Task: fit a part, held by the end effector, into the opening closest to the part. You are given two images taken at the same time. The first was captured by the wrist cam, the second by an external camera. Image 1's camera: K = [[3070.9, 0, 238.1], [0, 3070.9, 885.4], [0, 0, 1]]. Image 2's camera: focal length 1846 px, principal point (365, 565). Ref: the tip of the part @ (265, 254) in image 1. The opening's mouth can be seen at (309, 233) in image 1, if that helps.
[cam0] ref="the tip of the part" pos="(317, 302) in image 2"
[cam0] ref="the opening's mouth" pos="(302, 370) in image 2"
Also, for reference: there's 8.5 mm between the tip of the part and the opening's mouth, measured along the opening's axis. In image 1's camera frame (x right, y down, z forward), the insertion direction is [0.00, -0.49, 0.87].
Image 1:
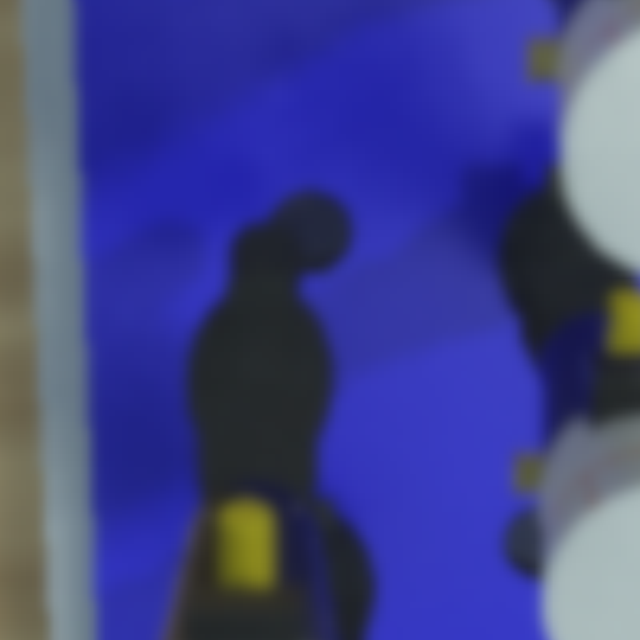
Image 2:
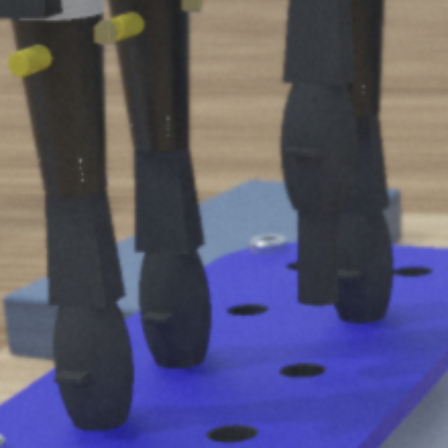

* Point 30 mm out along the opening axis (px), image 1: (320, 405)
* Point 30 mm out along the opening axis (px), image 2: (287, 99)
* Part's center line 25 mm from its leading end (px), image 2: (319, 66)
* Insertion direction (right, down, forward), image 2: [0.04, 0.91, 0.42]
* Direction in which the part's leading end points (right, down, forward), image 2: [-0.02, 0.94, 0.34]
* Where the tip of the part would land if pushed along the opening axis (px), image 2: (321, 375)
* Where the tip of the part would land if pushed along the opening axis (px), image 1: (264, 211)
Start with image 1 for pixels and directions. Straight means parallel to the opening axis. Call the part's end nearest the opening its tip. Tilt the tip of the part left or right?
Left
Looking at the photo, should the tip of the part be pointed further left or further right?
It should be pointed further left.
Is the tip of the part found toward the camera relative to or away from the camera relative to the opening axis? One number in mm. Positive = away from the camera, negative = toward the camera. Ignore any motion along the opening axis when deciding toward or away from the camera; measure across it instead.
-2
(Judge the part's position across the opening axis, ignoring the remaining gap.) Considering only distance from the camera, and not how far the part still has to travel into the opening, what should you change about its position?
Move it farther from the camera
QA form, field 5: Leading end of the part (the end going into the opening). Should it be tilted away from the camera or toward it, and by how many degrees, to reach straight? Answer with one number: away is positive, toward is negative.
5°
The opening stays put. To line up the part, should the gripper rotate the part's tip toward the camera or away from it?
Rotate the tip 5° away from the camera.
